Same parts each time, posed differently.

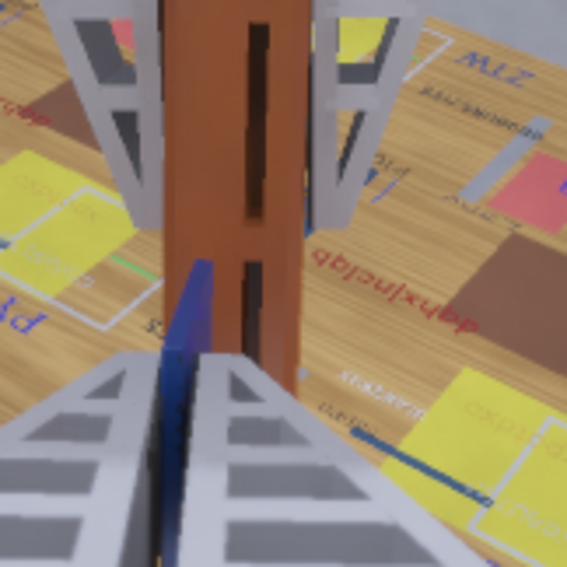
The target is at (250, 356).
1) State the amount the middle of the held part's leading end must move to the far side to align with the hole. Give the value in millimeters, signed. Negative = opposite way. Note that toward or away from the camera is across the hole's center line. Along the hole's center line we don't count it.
0.5
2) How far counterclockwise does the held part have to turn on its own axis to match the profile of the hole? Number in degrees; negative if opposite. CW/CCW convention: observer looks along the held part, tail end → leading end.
0
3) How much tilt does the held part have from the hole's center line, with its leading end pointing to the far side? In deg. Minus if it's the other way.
-2
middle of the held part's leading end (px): (203, 355)

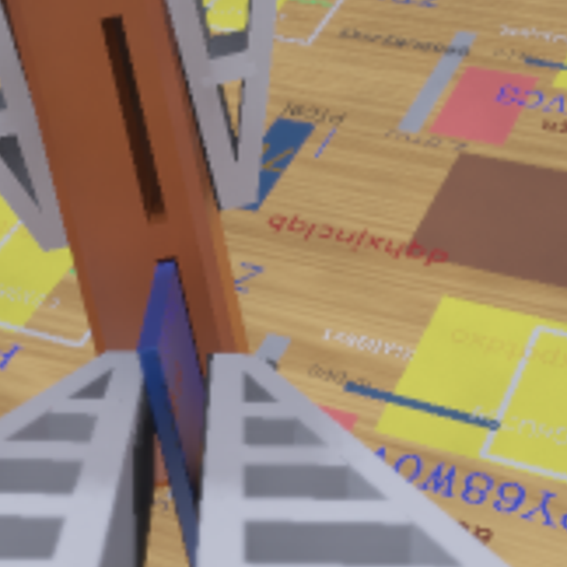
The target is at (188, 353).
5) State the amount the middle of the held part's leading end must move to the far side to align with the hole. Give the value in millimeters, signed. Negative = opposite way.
0.0
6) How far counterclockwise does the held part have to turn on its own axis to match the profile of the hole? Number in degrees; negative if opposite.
0
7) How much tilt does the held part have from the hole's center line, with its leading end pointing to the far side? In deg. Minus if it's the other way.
0
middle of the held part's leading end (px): (187, 357)

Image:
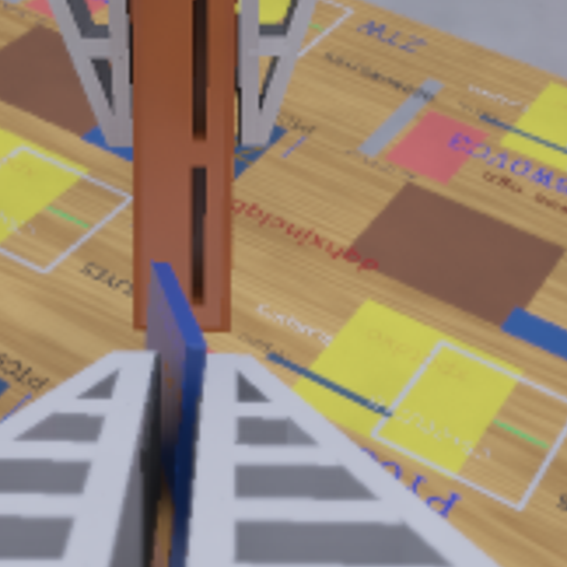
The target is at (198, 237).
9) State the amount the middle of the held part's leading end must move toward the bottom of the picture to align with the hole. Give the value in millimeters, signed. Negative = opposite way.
1.8
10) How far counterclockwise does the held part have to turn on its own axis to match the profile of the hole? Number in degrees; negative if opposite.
4
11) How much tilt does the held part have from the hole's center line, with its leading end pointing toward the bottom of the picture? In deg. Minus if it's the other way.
0
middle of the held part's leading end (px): (152, 358)

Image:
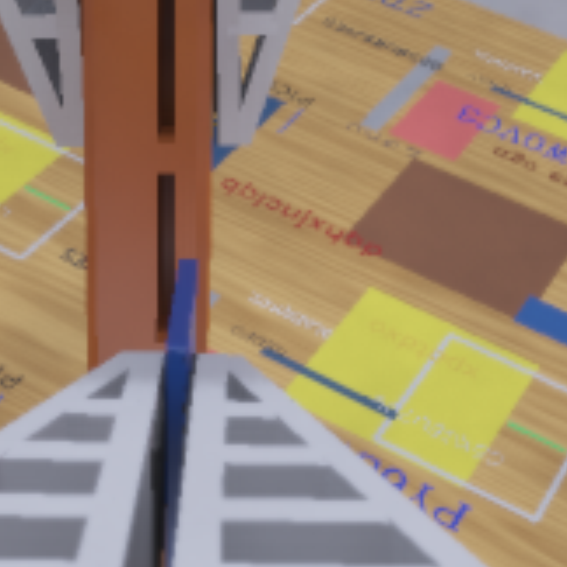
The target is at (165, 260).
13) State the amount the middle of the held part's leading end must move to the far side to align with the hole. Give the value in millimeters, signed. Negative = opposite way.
-3.2
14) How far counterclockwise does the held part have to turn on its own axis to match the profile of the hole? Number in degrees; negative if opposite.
0
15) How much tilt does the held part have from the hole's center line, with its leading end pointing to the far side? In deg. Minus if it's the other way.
0
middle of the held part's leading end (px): (187, 354)

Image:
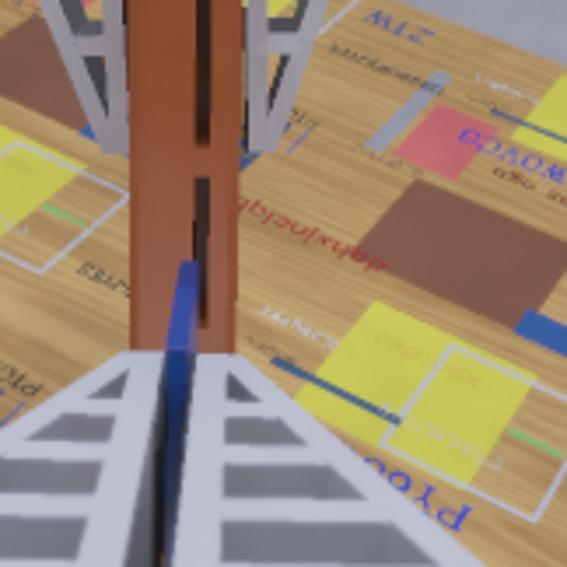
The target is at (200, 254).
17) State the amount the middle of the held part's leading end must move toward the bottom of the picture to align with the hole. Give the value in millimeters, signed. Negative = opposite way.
0.0
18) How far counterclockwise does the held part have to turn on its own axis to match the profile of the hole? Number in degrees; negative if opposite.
0
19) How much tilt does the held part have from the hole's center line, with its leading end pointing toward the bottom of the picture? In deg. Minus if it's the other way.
0
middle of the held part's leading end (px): (188, 357)

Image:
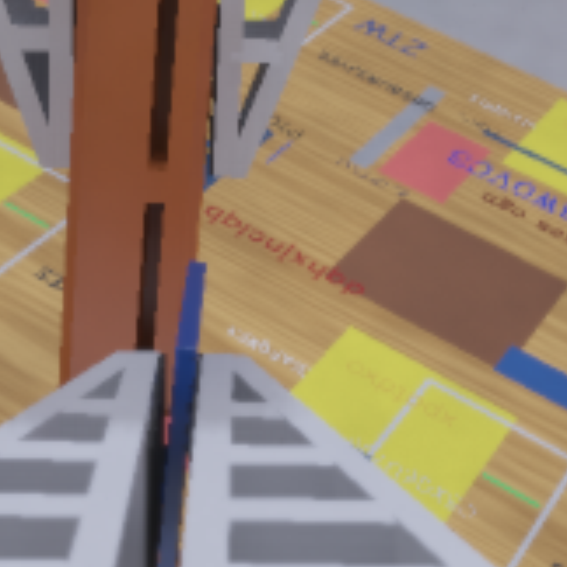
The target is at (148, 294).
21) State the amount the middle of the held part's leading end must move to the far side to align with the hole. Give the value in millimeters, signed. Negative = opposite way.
-2.3
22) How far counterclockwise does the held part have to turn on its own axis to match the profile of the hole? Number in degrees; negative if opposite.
1
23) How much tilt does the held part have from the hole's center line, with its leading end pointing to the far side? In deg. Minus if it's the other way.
0
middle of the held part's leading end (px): (188, 357)

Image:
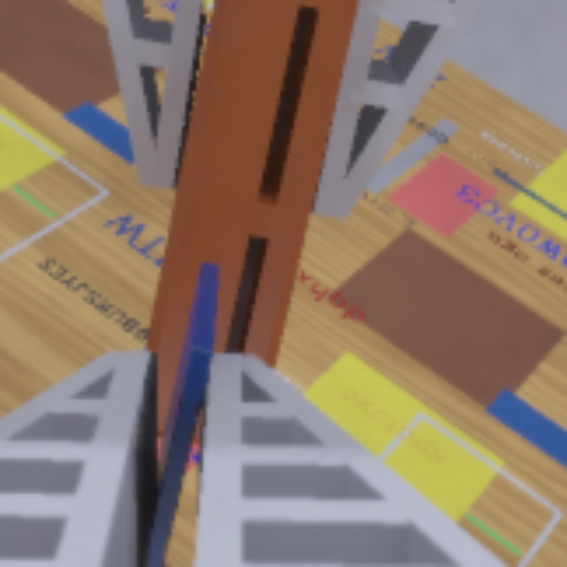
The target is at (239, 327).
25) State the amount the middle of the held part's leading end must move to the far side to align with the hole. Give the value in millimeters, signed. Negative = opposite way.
-0.9
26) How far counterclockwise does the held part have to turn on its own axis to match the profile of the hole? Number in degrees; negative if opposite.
1
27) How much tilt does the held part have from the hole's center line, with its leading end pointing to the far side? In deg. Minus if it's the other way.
0
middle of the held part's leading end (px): (189, 357)

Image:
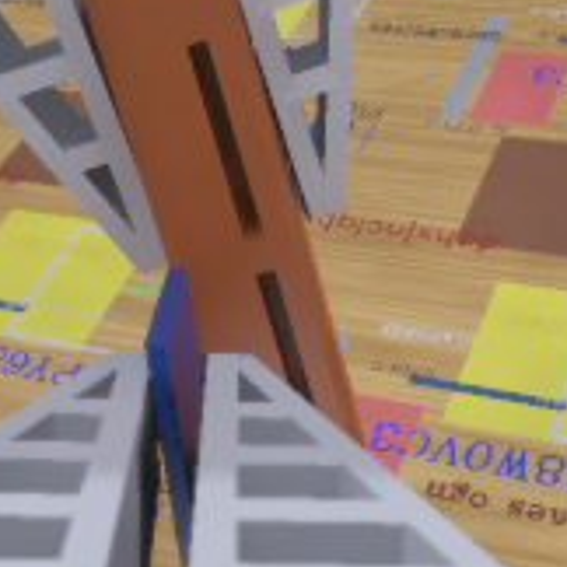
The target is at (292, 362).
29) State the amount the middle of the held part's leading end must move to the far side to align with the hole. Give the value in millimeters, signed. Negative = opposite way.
1.7
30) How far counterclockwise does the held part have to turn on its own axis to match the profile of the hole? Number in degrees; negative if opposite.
8
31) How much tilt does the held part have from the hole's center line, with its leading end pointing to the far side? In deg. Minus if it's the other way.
2
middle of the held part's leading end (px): (192, 363)
